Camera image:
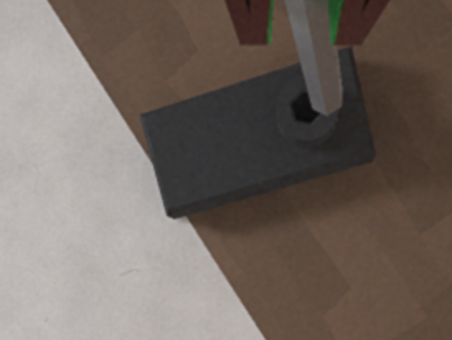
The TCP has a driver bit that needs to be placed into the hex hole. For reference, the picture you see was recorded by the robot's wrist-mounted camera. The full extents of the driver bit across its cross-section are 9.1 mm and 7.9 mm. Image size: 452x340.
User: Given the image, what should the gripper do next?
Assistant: Tilt the driver bit's tail end 6° to the right and 6° toward the bottom of the picture, pivoting on its tip. Roll it 15° anticlockwise, as seen from its tail end. Shift the driver bit 5.6 mm to the left and 2.3 mm toward the top of the picture. Then guide it straight in.
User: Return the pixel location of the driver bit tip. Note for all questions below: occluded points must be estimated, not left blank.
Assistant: (327, 99)
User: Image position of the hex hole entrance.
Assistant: (307, 107)
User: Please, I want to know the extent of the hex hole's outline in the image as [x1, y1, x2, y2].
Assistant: [292, 91, 322, 122]
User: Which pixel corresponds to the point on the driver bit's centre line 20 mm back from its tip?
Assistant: (321, 65)
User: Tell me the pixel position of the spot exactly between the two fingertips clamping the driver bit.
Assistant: (299, 13)
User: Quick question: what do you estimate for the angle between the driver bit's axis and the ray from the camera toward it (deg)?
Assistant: 22
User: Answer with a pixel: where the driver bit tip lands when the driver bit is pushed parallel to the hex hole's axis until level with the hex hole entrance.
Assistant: (326, 114)
